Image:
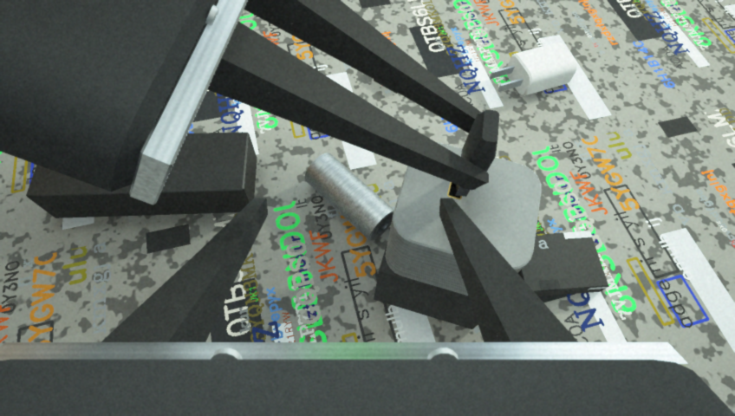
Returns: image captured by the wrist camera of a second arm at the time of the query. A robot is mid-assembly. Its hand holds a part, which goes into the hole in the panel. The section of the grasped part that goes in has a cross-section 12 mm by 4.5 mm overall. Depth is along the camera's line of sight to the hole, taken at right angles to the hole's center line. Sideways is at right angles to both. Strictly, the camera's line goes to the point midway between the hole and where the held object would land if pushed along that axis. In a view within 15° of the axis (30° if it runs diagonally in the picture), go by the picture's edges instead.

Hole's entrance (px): (457, 184)

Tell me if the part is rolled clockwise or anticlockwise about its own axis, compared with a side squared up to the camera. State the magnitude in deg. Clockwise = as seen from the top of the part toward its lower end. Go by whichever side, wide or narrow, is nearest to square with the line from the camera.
Anticlockwise, 18°

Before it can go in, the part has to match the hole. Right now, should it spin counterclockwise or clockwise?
clockwise

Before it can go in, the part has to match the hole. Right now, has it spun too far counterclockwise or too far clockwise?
counterclockwise
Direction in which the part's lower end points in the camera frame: [-0.03, 0.40, 0.92]
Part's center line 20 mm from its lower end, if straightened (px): (474, 154)
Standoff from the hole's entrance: 2.2 mm

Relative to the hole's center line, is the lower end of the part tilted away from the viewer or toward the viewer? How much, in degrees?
Away, 4°
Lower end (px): (462, 182)
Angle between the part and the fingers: 60°
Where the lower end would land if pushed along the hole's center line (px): (461, 185)
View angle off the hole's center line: 33°

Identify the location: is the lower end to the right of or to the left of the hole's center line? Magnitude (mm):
Right, 1.6 mm

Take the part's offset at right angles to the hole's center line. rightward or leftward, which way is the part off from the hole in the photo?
rightward
